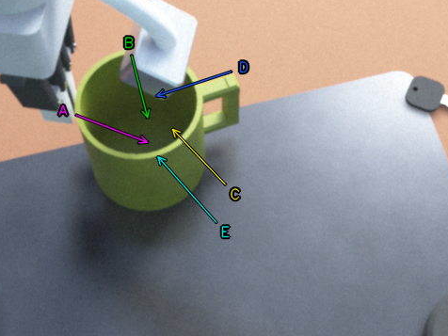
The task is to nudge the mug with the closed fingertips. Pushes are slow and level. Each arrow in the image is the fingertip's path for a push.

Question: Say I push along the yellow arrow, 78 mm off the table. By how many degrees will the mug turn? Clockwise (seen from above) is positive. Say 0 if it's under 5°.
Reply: 0
